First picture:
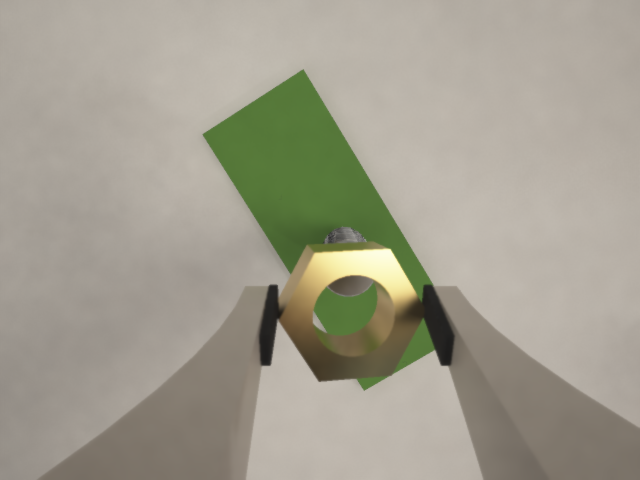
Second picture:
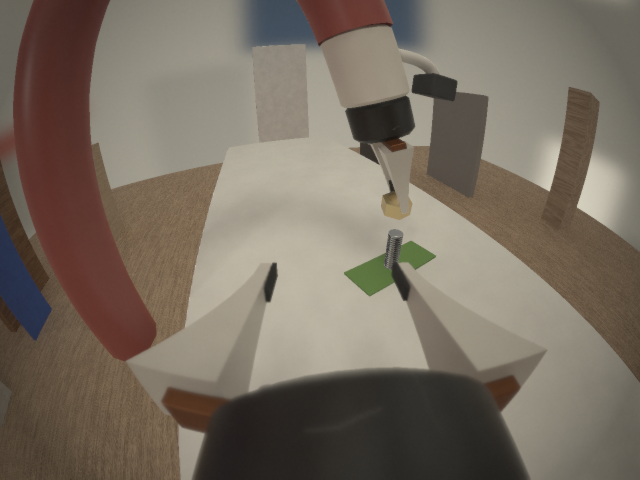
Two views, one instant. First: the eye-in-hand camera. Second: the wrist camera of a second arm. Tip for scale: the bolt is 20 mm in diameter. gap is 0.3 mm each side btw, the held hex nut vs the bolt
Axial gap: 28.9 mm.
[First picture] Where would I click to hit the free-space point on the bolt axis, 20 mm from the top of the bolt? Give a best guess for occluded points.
(350, 280)
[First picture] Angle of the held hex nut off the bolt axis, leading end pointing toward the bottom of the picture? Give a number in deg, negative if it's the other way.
0
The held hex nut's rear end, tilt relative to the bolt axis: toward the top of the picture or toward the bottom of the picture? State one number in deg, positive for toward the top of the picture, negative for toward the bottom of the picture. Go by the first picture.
0
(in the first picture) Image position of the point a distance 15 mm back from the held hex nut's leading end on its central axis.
(352, 313)
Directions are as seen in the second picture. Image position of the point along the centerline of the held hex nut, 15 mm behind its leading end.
(397, 200)
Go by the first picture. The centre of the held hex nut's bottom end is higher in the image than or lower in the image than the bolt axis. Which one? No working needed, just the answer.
lower
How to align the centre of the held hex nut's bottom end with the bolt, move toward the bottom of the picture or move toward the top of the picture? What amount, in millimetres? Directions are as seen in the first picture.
up, 3.7 mm
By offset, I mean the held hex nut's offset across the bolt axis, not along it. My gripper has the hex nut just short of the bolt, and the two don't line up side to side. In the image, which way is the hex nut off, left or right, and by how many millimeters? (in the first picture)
Left, 2.9 mm
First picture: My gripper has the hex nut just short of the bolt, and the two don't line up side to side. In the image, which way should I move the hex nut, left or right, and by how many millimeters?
Right, 2.9 mm
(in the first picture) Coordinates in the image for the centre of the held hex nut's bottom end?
(341, 299)
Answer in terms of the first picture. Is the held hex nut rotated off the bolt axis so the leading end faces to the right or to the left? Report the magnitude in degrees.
left, 9°
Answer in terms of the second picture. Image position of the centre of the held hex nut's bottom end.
(395, 211)
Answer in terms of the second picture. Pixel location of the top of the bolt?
(395, 232)
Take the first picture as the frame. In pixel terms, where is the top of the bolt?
(348, 269)
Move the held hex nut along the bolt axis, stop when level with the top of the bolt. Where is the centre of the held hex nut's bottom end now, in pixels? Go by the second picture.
(392, 231)
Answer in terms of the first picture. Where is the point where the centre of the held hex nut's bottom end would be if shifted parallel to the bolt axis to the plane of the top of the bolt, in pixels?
(339, 279)
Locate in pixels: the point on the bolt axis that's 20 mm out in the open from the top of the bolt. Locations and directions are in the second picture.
(397, 218)
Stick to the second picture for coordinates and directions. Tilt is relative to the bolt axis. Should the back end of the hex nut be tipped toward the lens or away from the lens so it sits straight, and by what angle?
Away from the lens, 9°
